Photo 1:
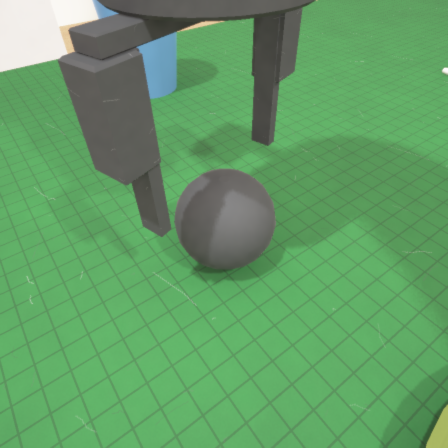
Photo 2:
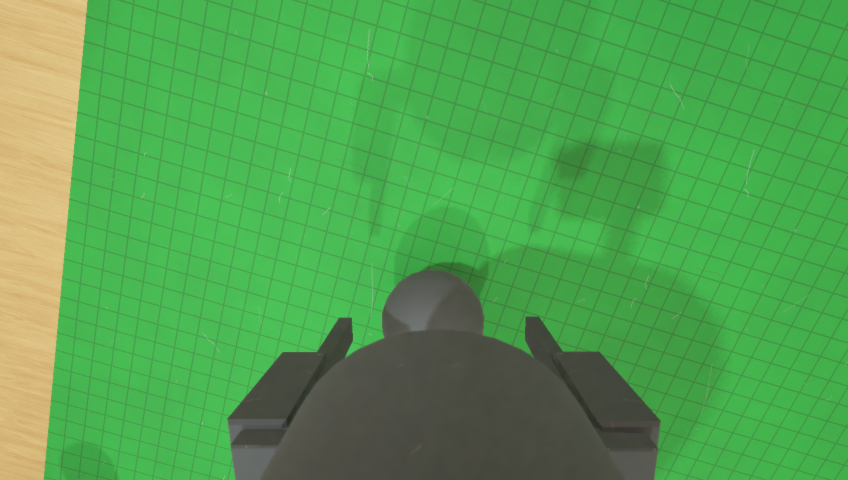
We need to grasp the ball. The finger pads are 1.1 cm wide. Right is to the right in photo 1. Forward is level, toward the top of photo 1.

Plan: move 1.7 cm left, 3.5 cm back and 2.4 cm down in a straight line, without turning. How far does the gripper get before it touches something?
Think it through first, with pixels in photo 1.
Path of the gripper's tip: (217, 178) to (181, 266)
Height above the table: 4.8 cm to 2.5 cm
After 2.2 cm, a finger hits the ball at (245, 177).
Answer: About 2.2 cm
